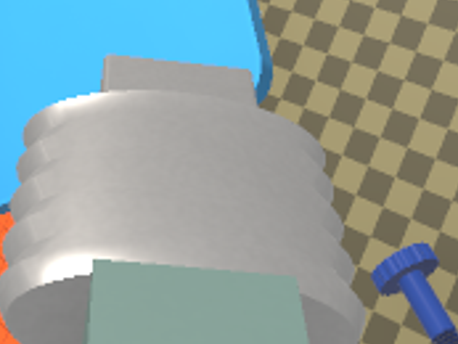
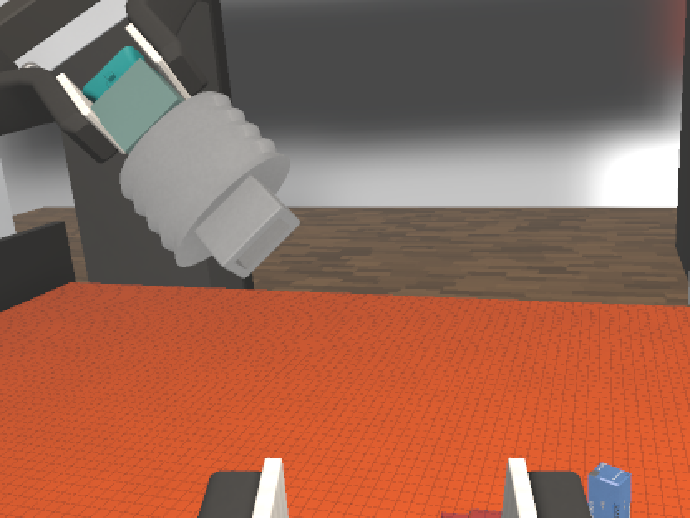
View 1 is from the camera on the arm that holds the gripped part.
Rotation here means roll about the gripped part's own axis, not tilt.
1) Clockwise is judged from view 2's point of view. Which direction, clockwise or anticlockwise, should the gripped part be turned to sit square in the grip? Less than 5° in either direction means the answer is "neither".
Clockwise
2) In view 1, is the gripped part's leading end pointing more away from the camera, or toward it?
Away
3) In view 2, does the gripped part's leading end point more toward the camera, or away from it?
Toward
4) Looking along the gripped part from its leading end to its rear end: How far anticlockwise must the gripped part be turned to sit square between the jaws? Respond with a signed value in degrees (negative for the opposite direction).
-8
